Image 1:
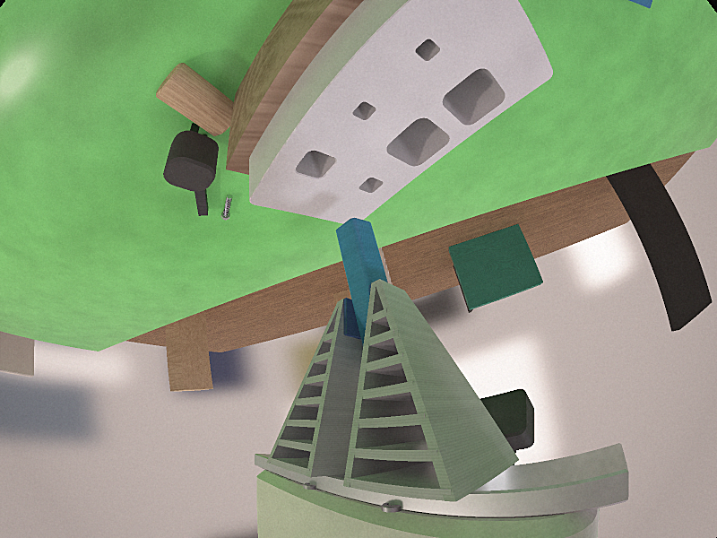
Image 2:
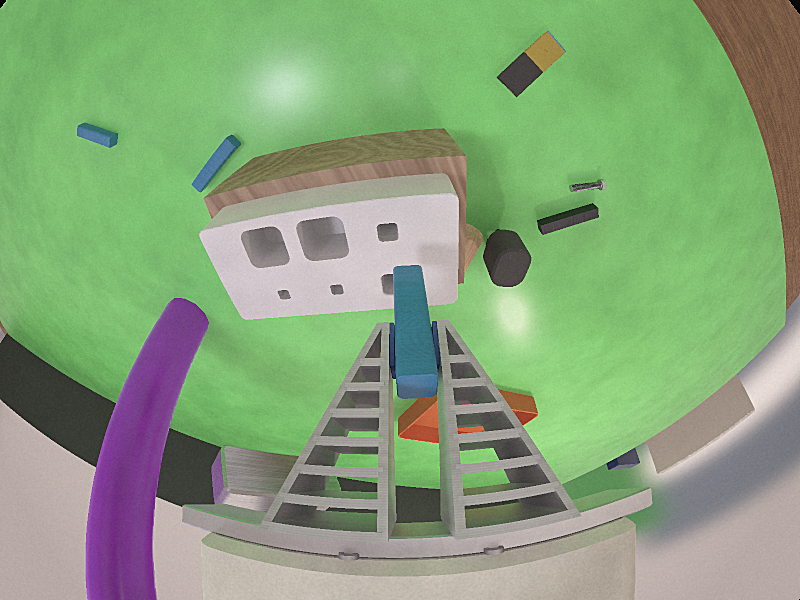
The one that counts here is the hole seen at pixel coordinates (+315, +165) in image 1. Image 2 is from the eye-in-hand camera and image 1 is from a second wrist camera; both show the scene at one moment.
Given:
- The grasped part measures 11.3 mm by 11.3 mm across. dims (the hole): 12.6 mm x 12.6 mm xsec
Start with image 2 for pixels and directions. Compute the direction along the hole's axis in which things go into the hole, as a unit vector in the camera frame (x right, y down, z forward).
[0.00, -0.68, 0.73]
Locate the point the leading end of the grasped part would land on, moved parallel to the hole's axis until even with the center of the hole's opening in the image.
[406, 250]
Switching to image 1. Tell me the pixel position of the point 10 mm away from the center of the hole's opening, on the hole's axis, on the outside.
[319, 185]
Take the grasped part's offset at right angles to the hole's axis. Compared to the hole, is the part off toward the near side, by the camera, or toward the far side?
Toward the far side, 18.2 mm.
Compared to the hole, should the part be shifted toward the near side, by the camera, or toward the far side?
Toward the near side, 18.2 mm.
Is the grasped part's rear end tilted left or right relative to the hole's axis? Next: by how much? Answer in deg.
0°
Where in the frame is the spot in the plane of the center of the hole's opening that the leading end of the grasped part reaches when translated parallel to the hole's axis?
[343, 189]
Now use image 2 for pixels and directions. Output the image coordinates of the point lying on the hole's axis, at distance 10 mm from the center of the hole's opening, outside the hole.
[394, 298]
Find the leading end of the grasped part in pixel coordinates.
[407, 276]
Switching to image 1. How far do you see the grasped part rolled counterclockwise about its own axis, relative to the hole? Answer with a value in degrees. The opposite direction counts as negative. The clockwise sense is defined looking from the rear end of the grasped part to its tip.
-3
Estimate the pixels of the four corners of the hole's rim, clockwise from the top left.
[310, 149], [338, 159], [320, 180], [293, 171]
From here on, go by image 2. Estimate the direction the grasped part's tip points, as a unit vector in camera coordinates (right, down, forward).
[-0.03, -0.66, 0.75]
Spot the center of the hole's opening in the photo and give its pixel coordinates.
[395, 284]
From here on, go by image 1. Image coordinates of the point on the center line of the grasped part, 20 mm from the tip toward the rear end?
[365, 272]
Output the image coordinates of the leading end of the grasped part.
[353, 226]
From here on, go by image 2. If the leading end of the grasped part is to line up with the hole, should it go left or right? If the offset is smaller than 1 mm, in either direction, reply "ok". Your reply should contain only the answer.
Left
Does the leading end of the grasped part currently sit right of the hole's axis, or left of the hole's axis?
Right
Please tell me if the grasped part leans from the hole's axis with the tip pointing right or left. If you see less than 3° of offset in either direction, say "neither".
neither
